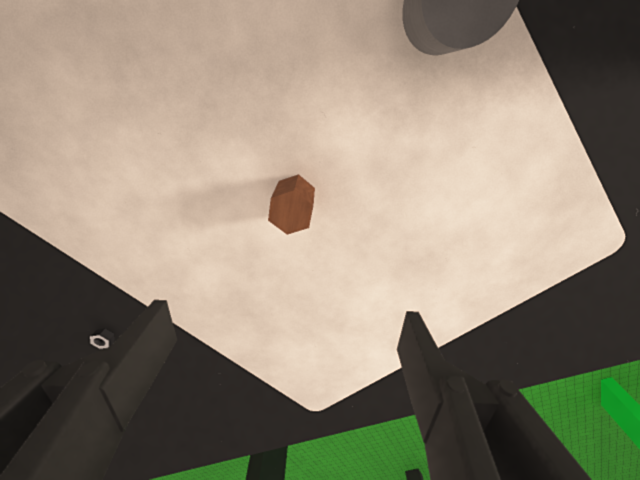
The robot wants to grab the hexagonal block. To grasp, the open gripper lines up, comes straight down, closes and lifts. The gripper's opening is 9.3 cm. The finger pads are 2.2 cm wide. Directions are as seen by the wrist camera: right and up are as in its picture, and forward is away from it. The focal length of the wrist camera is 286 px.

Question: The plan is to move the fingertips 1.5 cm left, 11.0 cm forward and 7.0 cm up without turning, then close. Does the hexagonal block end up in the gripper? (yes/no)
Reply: yes

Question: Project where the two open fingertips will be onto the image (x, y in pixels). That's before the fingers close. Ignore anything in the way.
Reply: [225, 192] and [342, 198]

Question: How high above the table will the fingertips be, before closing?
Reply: 1.9 cm

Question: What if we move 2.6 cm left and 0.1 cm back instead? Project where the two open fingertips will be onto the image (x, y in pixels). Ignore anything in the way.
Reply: [105, 322] and [337, 332]

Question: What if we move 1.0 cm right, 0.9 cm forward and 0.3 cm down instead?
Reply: [206, 323] and [418, 332]

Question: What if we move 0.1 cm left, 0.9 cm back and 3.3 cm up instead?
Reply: [156, 238] and [404, 250]

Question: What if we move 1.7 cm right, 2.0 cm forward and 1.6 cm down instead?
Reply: [230, 342] and [425, 350]

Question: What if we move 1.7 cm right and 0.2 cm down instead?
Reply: [215, 325] and [443, 335]

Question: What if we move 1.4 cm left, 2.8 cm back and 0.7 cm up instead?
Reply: [78, 324] and [380, 338]

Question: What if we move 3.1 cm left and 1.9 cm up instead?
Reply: [94, 274] and [324, 285]
